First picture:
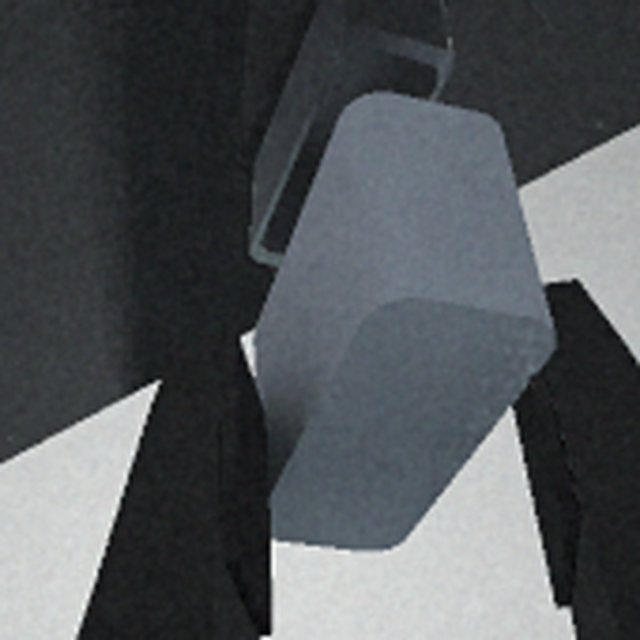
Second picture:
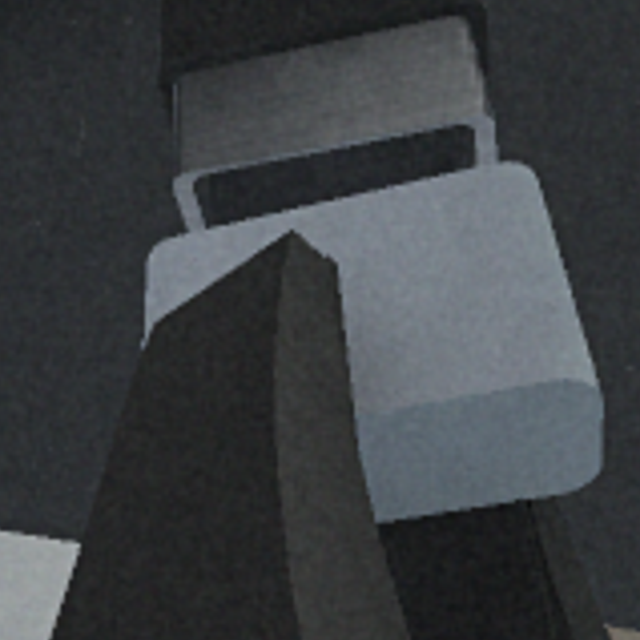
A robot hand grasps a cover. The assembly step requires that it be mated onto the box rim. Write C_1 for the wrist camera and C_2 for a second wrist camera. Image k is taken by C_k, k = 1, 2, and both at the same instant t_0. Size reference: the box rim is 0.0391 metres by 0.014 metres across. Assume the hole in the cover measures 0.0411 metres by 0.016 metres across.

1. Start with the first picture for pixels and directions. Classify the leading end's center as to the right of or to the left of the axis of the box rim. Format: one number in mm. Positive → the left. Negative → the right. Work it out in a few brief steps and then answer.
Leading end at (364, 249), box rim at (342, 167)
Gap along the axis ≈ 14.7 mm
Pushed straight on, it lands at (359, 172)
Its miss has a component of 16.9 px to the right
Scale that way ≈ 7.66 px/mm
Offset = 16.9 / 7.66 = 2.2 mm
=> -2.2
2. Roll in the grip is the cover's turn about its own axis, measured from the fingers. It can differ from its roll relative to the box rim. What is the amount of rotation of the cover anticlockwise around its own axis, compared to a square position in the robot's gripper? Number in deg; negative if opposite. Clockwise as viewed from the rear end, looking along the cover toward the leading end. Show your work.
Across its leading end, its midline runs from (291, 235) to (434, 262)
Square in the fingers, that would run from (289, 261) to (440, 236)
So it's rolled about 27° clockwise
=> -27
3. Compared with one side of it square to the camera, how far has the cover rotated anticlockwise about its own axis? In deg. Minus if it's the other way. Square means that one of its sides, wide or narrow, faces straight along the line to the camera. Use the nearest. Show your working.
Across its leading end, its midline runs from (291, 235) to (434, 262)
Square to the camera, that would run from (289, 259) to (440, 238)
So it's rolled about 25° clockwise
=> -25
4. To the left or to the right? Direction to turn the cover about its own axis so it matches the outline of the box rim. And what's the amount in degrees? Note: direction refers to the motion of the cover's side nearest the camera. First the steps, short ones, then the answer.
Across its leading end, its midline runs from (291, 235) to (434, 262)
Matched to the box rim, that would run from (292, 232) to (432, 265)
So it's rolled about 3° to the left
=> Right, 3°
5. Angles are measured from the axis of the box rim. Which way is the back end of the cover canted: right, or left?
It's canted right.
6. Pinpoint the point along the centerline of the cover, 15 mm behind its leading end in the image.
(374, 341)
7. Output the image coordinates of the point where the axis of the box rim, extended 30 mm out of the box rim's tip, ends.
(349, 336)
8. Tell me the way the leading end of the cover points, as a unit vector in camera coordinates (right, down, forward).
[0.00, -0.80, 0.59]
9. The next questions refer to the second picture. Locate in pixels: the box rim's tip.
(335, 188)
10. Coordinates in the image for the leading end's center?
(343, 260)
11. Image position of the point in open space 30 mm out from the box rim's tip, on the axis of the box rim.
(357, 379)
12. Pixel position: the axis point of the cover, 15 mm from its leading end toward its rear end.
(355, 359)
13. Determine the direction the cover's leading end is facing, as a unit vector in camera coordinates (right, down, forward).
[0.00, -0.80, 0.59]
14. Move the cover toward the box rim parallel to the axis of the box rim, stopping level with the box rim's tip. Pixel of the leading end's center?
(333, 173)
